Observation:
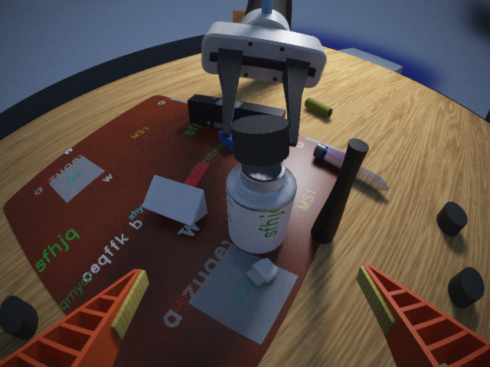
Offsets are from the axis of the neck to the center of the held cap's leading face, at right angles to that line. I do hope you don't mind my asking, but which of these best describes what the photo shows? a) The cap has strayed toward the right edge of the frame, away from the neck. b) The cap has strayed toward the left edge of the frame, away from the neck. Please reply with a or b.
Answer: b
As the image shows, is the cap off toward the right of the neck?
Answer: No
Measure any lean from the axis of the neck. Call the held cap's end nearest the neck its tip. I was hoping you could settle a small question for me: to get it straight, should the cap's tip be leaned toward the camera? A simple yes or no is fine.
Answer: No
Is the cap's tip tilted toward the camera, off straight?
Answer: Yes.
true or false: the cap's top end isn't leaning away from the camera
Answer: false
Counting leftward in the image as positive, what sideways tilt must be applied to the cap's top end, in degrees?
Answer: -7.0°
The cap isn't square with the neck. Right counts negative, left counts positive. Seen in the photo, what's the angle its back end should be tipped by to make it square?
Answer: -7.0°
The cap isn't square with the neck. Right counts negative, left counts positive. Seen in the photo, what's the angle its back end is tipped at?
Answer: 7.0°
